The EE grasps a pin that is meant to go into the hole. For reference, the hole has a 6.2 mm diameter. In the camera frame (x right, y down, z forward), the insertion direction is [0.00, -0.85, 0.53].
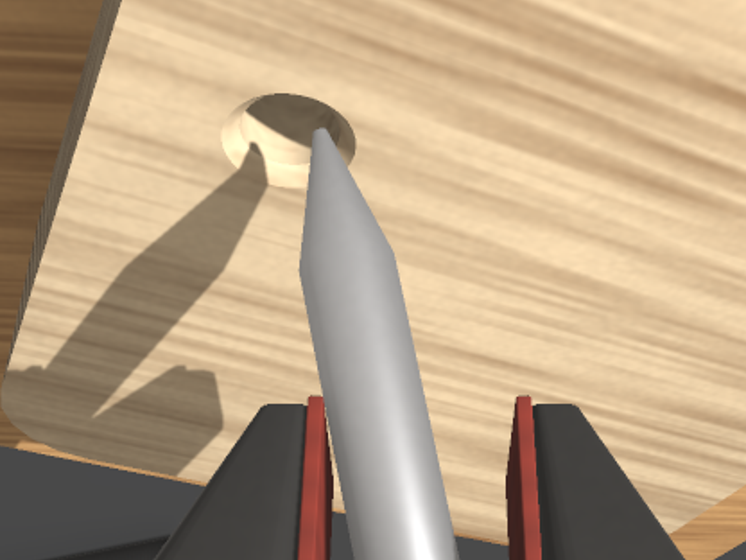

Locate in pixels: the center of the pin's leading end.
[320, 131]
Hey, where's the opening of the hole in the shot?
[288, 142]
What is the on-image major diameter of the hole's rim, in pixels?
101 px
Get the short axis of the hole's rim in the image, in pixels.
70 px
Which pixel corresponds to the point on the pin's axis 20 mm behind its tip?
[386, 459]
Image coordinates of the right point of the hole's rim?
[339, 147]
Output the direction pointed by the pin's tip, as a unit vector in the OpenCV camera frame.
[-0.20, -0.95, 0.23]
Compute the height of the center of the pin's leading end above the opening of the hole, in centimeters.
0.18 cm
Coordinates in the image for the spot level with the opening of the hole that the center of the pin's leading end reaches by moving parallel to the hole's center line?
[321, 109]
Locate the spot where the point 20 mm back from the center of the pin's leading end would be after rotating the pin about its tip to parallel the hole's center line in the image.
[302, 426]
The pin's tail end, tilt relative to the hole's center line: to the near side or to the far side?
Far side
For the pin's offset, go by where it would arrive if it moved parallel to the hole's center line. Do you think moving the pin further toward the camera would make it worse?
Yes
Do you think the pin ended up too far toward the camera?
Yes
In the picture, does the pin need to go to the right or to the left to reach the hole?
It needs to go to the left.
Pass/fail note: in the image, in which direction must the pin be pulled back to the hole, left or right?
Left
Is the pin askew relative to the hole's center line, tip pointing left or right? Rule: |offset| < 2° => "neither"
Left
